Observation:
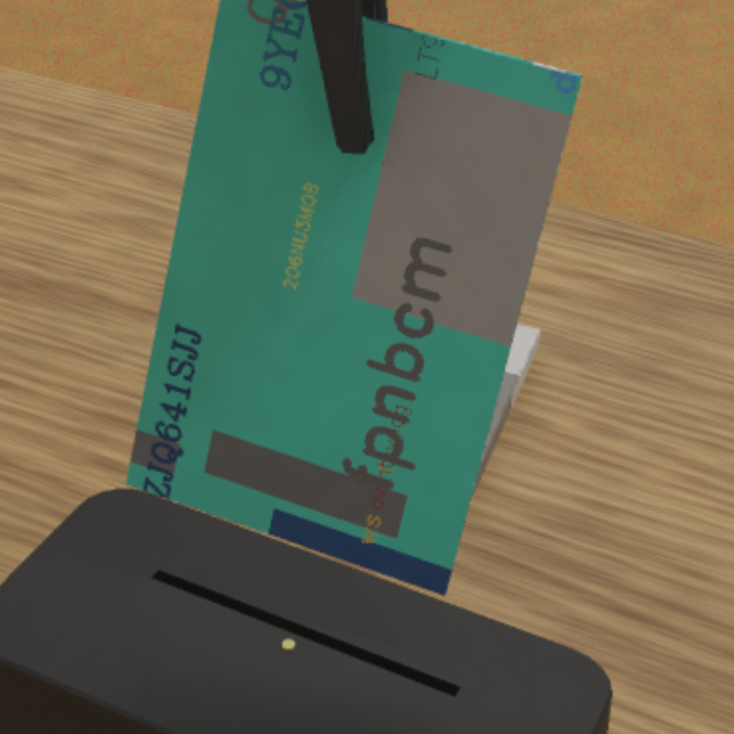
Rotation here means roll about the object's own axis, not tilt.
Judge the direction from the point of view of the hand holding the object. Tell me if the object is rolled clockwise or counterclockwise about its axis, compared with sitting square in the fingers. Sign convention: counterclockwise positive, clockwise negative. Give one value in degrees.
-2
